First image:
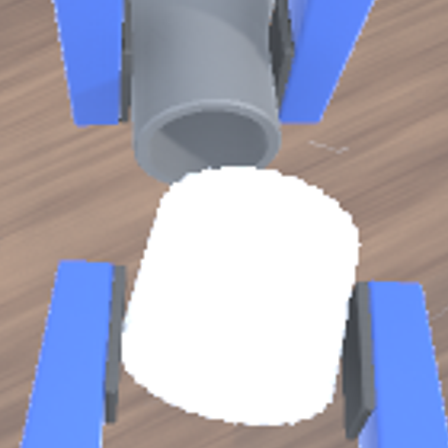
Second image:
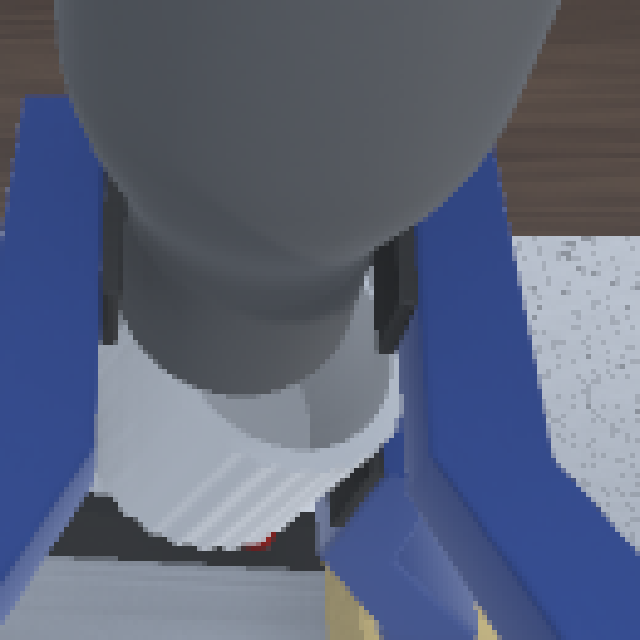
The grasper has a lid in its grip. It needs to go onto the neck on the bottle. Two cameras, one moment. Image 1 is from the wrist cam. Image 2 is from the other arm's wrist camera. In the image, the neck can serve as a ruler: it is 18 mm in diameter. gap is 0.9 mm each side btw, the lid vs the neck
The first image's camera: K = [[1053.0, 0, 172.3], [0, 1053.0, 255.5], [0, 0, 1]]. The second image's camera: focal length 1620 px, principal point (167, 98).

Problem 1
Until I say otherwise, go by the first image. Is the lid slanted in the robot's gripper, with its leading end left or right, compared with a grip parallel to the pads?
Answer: right
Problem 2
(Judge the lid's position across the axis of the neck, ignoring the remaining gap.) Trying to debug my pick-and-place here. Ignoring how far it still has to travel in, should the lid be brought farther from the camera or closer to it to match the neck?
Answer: Closer
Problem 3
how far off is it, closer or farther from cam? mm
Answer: farther, 2 mm
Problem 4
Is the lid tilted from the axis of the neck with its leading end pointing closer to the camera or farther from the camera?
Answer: farther
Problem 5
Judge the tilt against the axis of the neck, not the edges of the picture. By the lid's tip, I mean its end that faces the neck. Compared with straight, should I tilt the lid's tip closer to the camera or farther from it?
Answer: Closer to the camera.
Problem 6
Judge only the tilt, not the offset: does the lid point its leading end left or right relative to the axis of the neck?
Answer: right
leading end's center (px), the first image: (257, 232)
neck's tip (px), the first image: (207, 148)
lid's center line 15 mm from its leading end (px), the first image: (231, 341)
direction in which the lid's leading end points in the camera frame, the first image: [0.24, -0.81, 0.54]
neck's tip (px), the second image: (235, 286)
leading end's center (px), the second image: (284, 335)
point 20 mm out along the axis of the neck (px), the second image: (214, 389)
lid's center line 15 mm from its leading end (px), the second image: (215, 406)
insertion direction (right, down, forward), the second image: [0.06, -0.54, -0.84]
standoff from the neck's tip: 11 mm
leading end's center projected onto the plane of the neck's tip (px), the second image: (301, 274)
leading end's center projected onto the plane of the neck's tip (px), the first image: (247, 154)
